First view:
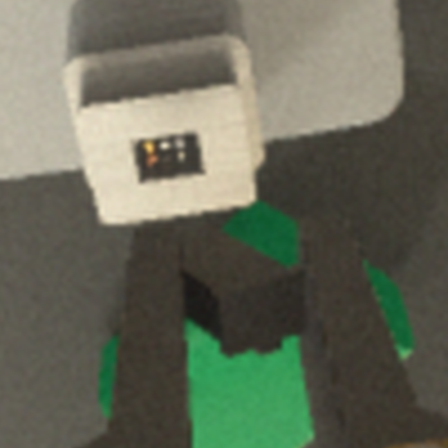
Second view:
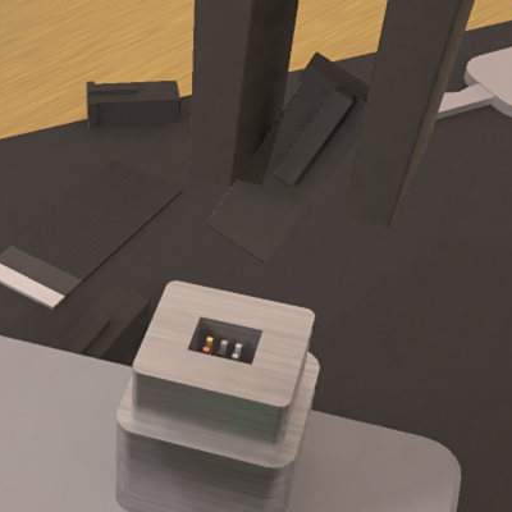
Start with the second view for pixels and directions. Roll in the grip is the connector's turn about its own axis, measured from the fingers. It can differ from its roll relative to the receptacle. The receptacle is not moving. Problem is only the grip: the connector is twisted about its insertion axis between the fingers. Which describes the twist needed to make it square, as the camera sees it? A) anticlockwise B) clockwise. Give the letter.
B

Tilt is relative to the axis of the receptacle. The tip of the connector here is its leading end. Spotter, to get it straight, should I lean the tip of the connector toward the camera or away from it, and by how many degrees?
Away from the camera, 14°

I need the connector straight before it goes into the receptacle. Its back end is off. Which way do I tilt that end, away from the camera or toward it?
Toward the camera.

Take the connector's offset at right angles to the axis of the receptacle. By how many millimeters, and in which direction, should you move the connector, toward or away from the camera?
1.6 mm away from the camera

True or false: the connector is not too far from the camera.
True

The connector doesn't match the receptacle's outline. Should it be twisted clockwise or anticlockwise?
anticlockwise

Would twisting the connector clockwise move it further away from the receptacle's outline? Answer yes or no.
Yes

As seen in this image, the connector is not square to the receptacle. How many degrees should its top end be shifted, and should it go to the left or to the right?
27 degrees, to the left
